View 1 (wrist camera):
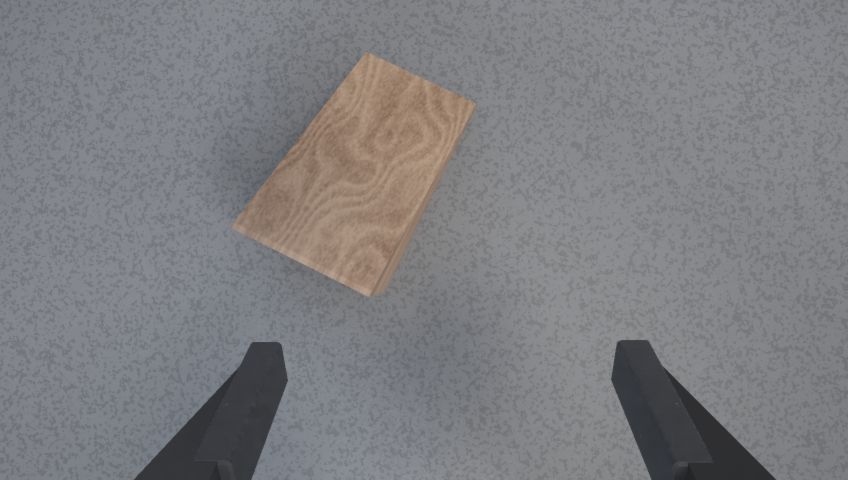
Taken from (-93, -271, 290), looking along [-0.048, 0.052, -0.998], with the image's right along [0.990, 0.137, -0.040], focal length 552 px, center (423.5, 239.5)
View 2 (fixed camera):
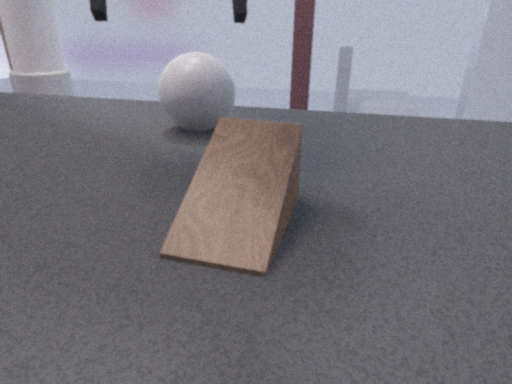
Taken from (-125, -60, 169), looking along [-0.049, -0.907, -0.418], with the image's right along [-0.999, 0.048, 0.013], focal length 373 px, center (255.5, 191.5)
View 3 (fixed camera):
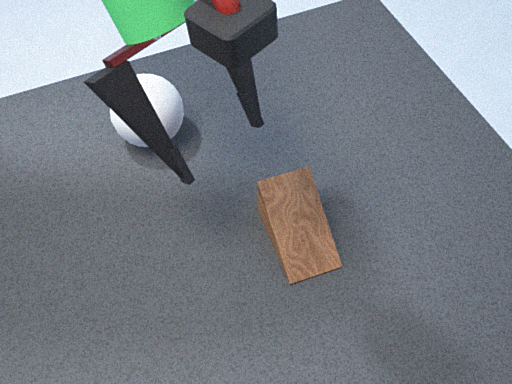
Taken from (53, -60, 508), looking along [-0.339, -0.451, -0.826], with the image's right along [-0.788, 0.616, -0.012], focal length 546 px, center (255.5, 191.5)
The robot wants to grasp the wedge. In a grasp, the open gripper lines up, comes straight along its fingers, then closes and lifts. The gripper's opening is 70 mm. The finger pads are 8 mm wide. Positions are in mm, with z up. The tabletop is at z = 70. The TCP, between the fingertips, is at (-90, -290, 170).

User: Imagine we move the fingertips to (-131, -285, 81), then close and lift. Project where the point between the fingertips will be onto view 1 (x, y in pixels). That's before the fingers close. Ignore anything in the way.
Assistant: (342, 294)

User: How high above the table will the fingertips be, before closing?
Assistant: 11 mm

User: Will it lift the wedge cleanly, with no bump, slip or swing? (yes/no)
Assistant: no
